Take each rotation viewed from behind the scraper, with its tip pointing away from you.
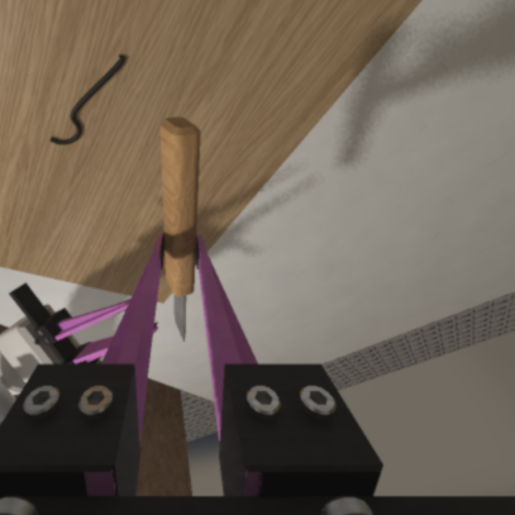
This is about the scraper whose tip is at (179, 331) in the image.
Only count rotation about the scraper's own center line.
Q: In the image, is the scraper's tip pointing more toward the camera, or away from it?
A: away
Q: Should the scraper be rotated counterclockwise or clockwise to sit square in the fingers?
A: clockwise
